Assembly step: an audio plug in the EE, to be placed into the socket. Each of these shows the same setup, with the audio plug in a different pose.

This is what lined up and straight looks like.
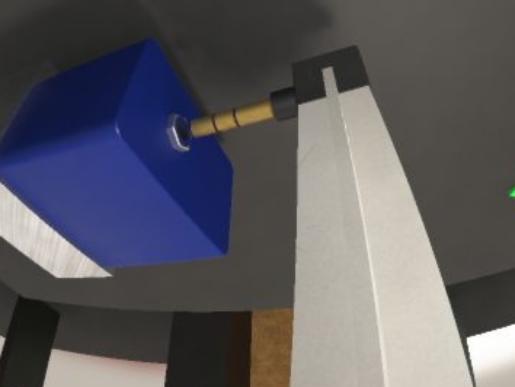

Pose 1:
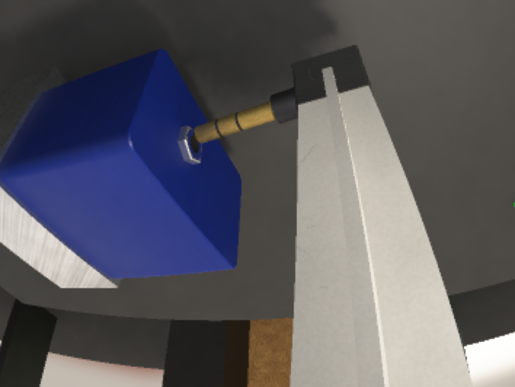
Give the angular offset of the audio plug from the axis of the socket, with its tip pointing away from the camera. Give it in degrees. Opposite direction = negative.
+3.4
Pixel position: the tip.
x=196, y=135

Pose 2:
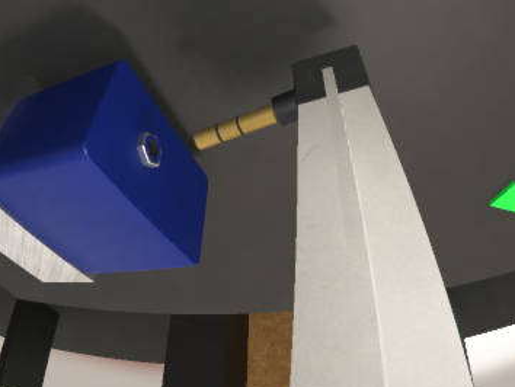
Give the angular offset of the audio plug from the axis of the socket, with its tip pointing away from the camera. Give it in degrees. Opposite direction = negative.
-0.3
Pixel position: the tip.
x=196, y=141
